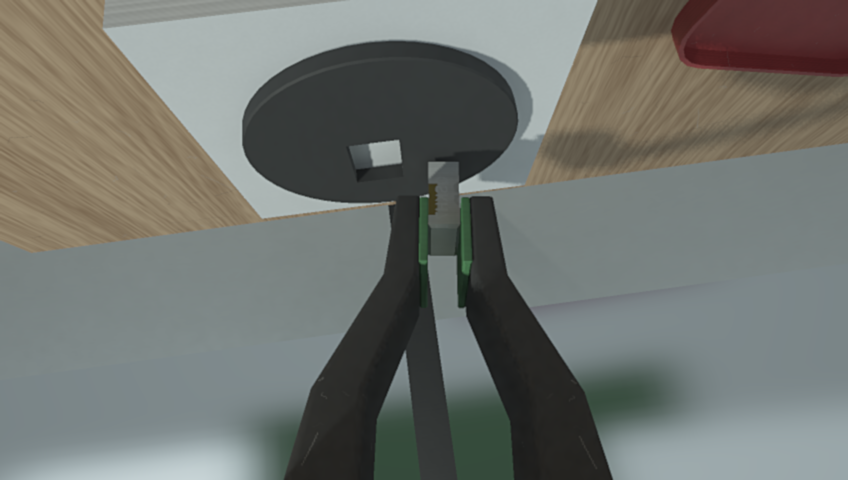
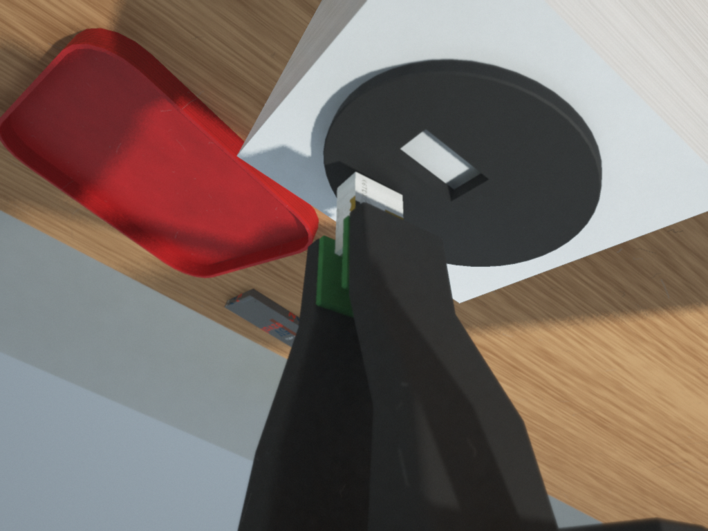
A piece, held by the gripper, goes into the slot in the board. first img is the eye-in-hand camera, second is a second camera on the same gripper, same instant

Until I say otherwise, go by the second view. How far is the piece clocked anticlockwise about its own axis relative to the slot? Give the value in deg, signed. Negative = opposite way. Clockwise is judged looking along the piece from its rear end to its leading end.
-2
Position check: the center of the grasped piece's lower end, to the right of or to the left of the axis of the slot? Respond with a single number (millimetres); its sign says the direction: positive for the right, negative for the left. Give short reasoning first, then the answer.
Leading end at [370, 189], slot at [439, 167]
Gap along the axis ≈ 2.9 mm
Pushed straight in, it lands at [373, 180]
Its miss has a component of 59.3 px to the left
Scale that way ≈ 4.14 px/mm
Offset = 59.3 / 4.14 = 14.3 mm
Answer: -14.3
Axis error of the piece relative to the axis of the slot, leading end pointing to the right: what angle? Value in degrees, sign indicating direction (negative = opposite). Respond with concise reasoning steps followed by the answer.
Leading end at [370, 189]
10 mm back along its center line: [370, 222]
If it were straight, that would be at [359, 220]
The difference has a component of 11.0 px to the right
At about 4.19 px/mm, that's 11.0 / 4.19 = 2.6 mm
Its rear end leans asin(2.6 / 10) = 15° that way, so its leading end points to the left
Answer: -15
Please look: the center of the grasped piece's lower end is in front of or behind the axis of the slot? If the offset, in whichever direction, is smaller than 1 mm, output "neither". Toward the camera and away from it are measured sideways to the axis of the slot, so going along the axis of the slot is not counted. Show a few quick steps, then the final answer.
The second view: leading end at [370, 189], slot at [439, 167]
The first view: leading end at [442, 177], slot at [376, 162]
Let g be the gap along the axis, d the offset away from the second view's camera, and s the offset to the right in the second view
s ≈ -14.3 mm
In the second view it looks 9.2 mm out along the axis: 0.73 g + 0.68 d + 0.05 s = 9.2
In the first view it looks 5.7 mm out along the axis: 0.88 g - 0.24 d - 0.41 s = 5.7
Solving: g = 2.9 mm, d = 11.4 mm
Answer: Behind
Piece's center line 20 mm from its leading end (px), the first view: [443, 241]
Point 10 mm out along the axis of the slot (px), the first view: [380, 198]
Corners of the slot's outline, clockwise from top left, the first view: [345, 146], [399, 140], [403, 176], [357, 182]
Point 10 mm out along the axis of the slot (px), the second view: [430, 199]
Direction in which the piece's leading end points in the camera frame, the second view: [0.01, -0.85, 0.53]
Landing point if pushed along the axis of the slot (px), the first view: [441, 168]
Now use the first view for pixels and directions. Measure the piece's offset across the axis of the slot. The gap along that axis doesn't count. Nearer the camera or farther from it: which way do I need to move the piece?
Nearer the camera.
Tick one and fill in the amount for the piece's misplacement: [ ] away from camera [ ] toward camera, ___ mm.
Away from camera, 7.8 mm
